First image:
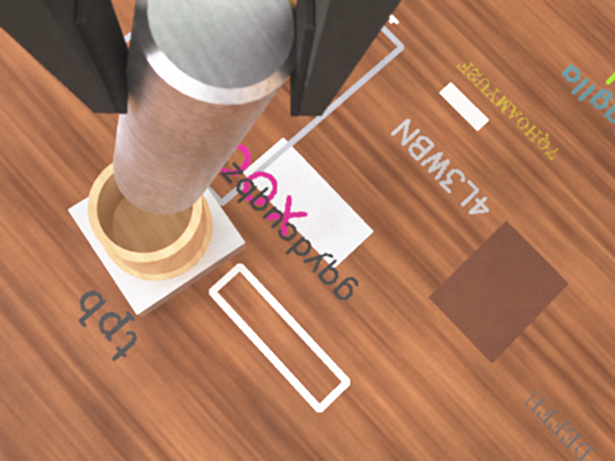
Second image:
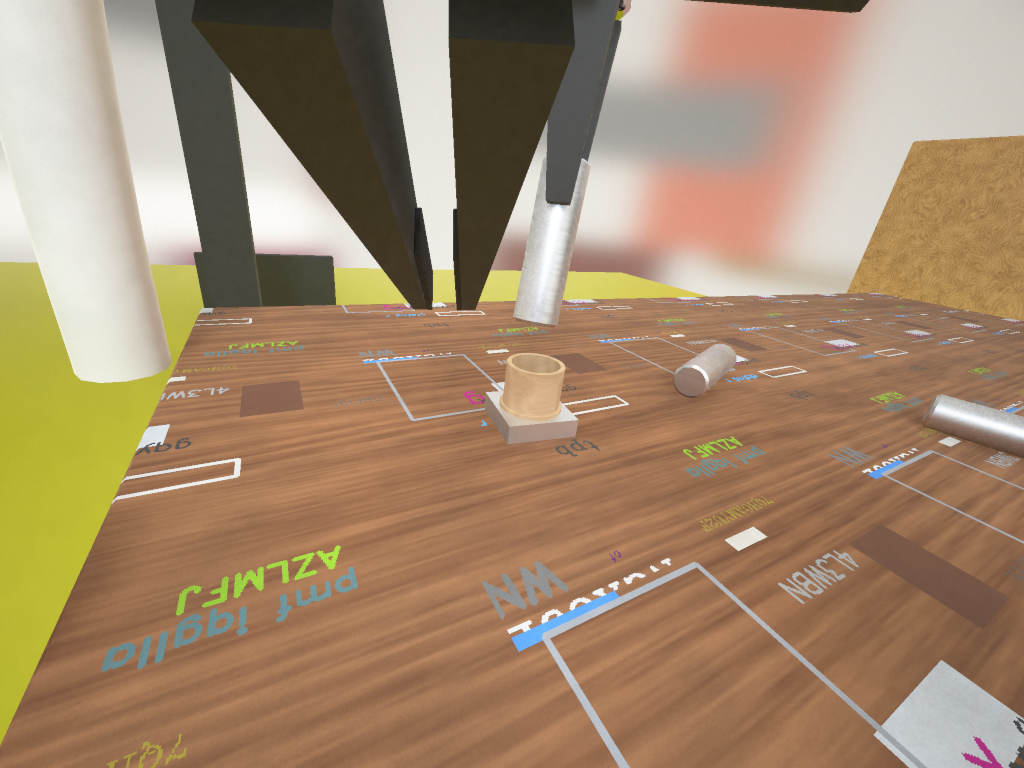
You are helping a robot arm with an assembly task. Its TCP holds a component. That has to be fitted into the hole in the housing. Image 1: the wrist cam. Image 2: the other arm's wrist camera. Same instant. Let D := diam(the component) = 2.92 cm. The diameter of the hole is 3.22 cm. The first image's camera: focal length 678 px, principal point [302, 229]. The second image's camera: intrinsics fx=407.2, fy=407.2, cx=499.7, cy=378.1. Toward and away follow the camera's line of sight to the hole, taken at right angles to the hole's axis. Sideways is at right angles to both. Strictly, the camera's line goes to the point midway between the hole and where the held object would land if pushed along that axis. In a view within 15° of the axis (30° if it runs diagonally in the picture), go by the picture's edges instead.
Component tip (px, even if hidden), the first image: [161, 169]
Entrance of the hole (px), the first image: [145, 206]
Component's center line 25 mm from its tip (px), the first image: [171, 145]
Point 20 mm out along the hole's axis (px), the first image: [135, 190]
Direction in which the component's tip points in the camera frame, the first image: [-0.30, 0.17, 0.94]
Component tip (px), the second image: [534, 323]
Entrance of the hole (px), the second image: [536, 363]
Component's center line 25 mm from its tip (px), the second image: [542, 285]
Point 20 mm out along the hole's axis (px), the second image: [540, 334]
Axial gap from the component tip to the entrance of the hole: 24 mm
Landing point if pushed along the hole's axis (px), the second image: [529, 357]
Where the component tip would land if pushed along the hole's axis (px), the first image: [170, 189]

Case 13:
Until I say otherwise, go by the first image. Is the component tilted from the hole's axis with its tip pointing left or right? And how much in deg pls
Left, 11 deg

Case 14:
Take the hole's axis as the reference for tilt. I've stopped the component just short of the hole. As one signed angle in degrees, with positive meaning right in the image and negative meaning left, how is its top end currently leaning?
11°

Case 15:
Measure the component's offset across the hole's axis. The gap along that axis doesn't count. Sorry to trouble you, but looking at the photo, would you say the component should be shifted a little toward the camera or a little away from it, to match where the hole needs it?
toward

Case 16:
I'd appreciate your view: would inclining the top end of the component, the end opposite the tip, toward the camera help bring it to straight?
No

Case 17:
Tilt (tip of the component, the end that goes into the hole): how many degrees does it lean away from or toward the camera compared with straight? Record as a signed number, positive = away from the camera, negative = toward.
8°

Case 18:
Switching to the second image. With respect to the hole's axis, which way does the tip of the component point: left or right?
Left

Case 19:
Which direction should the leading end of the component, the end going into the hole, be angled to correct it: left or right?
right
